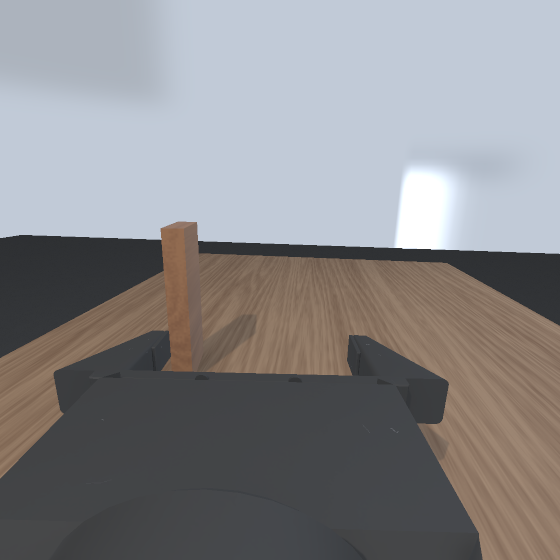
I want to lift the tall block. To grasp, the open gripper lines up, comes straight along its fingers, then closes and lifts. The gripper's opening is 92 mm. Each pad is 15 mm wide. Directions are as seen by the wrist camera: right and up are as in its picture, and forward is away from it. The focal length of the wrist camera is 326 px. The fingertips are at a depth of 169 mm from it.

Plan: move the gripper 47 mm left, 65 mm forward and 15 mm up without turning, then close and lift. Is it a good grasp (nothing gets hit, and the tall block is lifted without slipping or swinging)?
Yes

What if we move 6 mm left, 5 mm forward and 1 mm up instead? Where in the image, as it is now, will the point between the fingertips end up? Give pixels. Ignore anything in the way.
(249, 341)

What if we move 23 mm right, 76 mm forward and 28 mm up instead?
(295, 288)

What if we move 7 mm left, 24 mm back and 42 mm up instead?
(239, 262)

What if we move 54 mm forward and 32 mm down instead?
(263, 376)
